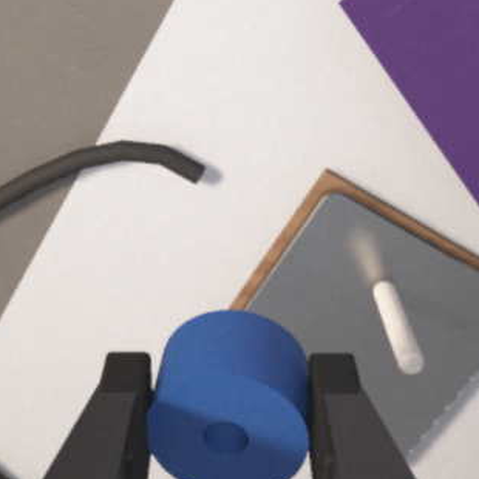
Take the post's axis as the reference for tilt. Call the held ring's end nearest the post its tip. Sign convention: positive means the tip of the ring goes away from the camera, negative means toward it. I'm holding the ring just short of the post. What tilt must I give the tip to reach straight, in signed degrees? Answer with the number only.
5
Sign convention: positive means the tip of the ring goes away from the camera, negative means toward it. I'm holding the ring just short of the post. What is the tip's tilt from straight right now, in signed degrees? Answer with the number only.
-5
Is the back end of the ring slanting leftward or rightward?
It slants leftward.
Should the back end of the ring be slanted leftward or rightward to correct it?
It should be slanted rightward.
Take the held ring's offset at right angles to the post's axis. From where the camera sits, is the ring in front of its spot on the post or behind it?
in front
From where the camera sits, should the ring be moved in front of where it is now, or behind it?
behind
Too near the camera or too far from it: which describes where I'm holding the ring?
Too near the camera.
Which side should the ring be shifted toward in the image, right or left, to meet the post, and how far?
Right, 35.7 mm
